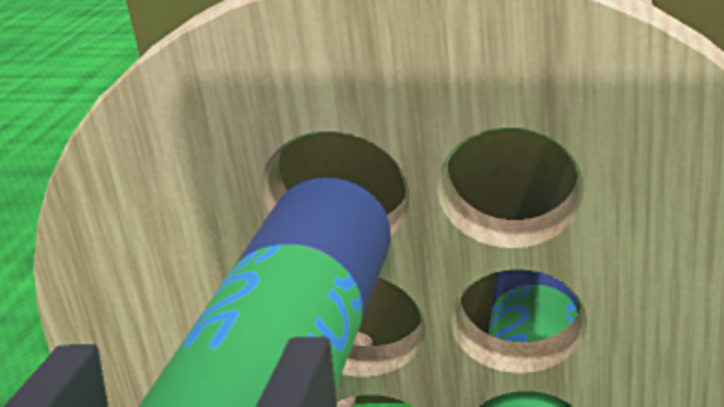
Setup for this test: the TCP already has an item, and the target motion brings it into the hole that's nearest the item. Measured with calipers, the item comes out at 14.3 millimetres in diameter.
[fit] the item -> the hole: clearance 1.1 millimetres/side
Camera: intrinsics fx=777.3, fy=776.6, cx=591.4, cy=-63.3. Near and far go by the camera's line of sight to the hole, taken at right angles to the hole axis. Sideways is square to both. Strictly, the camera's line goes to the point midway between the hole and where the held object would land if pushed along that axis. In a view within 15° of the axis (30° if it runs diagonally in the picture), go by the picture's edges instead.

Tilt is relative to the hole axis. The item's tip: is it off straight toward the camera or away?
Away, by 8°.
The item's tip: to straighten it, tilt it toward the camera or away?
Toward, by 8°.
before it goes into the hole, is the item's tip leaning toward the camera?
no
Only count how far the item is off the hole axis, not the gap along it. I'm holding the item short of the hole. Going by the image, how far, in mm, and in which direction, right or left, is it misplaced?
1 mm, right
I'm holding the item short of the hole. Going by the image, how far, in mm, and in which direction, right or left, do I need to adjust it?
1 mm, left
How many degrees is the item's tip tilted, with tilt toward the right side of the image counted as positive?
3°
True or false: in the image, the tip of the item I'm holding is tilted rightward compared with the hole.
True
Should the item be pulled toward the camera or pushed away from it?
pulled
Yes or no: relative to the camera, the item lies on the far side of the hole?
Yes
